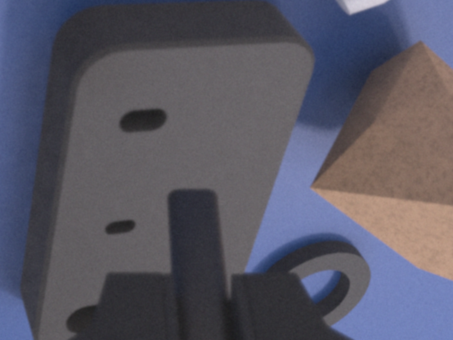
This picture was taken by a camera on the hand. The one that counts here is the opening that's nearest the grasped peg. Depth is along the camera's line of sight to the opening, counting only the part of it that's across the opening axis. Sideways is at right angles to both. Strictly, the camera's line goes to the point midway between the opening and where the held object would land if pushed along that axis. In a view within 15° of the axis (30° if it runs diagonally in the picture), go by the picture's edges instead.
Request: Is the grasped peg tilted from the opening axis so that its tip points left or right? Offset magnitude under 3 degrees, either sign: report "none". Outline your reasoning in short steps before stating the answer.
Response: Tip at x=192, y=196
20 mm back along its center line: x=200, y=291
If it were straight, that would be at x=240, y=285
The difference has a component of 37.9 px left
At about 6.42 px/mm, that's 37.9 / 6.42 = 5.9 mm
Its back end leans asin(5.9 / 20) = 17° that way, so its tip points right
=> Right
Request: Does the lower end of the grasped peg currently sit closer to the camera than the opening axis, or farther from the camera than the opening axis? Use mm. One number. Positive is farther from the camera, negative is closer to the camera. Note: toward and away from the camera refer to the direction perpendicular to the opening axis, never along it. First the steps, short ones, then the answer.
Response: Tip at x=192, y=196, opening at x=143, y=120
Gap along the axis ≈ 22.5 mm
Pushed straight in, it lands at x=149, y=116
Its miss has a component of 0.5 px closer to the camera
Scale that way ≈ 3.67 px/mm
Offset = 0.5 / 3.67 = 0.1 mm
=> -0.1
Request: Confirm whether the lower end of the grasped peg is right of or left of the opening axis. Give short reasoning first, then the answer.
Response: Tip at x=192, y=196, opening at x=143, y=120
Gap along the axis ≈ 22.5 mm
Pushed straight in, it lands at x=149, y=116
Its miss has a component of 6.7 px right
Scale that way ≈ 5.14 px/mm
Offset = 6.7 / 5.14 = 1.3 mm
=> Right
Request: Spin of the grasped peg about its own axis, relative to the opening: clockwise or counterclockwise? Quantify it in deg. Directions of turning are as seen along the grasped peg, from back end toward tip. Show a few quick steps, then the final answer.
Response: Across its tip, its midline runs from x=167, y=196 to x=217, y=196
Matched to the opening, that would run from x=167, y=193 to x=216, y=199
So it's rolled about 9° counterclockwise
=> 9 degrees counterclockwise
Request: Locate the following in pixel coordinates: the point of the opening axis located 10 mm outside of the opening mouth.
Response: x=161, y=154
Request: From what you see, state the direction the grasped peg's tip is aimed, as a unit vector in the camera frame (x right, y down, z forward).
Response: [0.00, -0.59, 0.80]
